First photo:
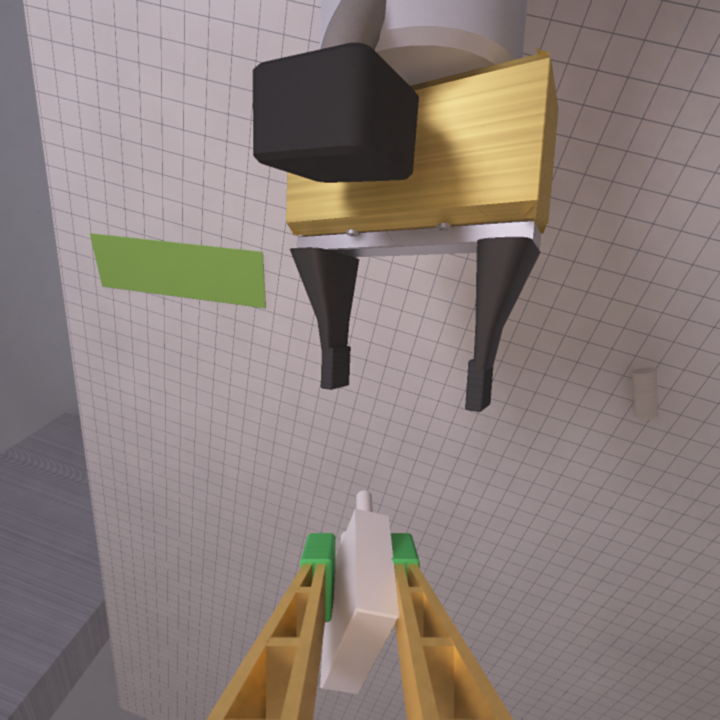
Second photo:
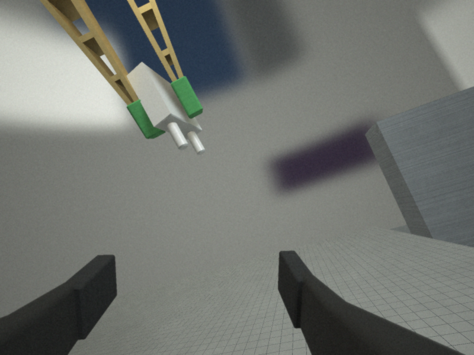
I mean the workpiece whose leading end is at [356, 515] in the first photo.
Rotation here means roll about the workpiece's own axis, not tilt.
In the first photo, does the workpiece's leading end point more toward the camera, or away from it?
Away

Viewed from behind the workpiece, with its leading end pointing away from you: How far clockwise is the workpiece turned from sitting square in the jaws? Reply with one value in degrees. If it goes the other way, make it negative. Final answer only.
17
